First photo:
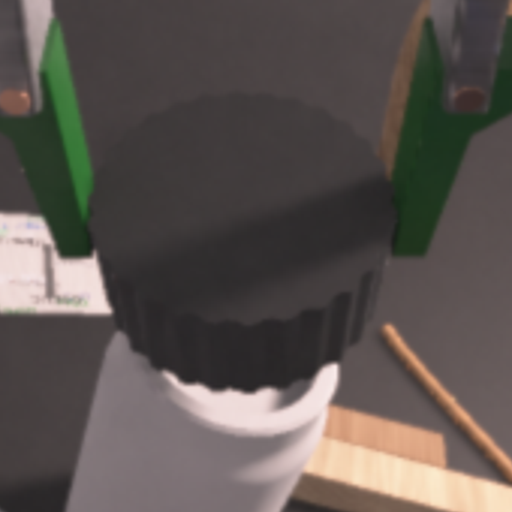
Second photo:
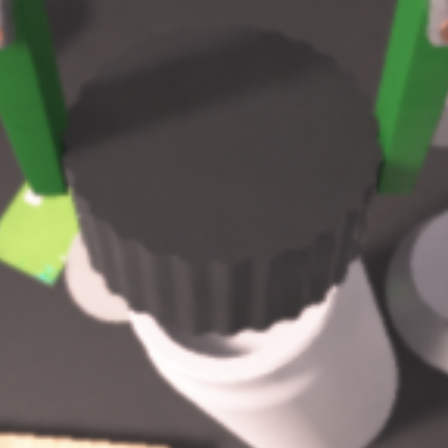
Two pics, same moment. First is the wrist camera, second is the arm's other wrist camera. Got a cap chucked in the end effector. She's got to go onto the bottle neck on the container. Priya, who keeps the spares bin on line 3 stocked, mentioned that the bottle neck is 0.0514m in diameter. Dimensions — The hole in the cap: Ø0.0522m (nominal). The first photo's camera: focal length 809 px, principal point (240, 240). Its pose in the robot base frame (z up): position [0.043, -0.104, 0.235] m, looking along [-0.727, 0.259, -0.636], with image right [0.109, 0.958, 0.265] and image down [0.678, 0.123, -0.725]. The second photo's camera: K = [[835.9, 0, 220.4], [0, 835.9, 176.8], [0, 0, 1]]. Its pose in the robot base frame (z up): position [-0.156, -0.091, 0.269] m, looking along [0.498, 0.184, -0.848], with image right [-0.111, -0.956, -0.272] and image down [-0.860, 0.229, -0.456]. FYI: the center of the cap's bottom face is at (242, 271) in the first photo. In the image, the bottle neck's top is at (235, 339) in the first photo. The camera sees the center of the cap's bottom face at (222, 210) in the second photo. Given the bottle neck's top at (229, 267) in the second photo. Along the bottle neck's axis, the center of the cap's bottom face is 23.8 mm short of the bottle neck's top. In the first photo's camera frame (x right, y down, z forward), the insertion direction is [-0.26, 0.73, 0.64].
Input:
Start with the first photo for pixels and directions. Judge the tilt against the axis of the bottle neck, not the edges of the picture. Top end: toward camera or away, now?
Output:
toward
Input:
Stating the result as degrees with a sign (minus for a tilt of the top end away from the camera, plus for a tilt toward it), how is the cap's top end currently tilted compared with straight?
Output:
+14°
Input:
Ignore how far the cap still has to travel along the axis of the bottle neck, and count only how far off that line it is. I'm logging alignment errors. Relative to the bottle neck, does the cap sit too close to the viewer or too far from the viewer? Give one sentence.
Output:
It sits too close to the viewer.
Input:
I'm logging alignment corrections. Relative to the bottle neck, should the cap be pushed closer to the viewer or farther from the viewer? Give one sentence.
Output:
It should be pushed farther from the viewer.
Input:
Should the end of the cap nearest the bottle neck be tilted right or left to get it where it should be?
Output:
left
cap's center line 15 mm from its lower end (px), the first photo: (241, 226)
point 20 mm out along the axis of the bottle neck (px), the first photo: (259, 279)
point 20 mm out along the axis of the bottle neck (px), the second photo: (204, 232)
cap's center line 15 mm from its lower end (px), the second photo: (221, 163)
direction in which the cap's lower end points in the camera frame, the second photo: [0.00, 0.62, 0.78]
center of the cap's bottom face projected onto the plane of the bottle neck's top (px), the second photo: (250, 254)
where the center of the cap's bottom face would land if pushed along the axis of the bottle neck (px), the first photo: (214, 344)
